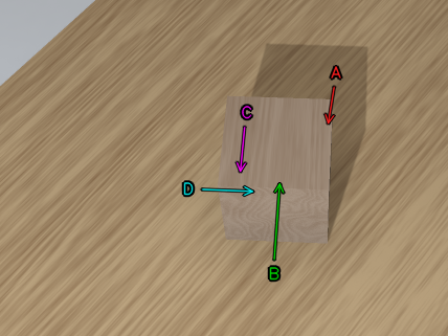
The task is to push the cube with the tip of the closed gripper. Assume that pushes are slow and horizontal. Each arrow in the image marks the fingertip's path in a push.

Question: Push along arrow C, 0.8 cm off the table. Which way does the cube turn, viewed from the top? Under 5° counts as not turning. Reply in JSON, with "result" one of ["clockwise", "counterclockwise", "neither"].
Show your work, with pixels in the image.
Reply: The push goes from [244, 126] to [240, 171].
In the image, it goes mostly down.
The center of mass is at [278, 171]. Projected to the push's height, it's at [279, 191].
The push's line passes left of the center of mass.
Pushing down, left of the center of mass, turns it counterclockwise.
Answer: {"result": "counterclockwise"}
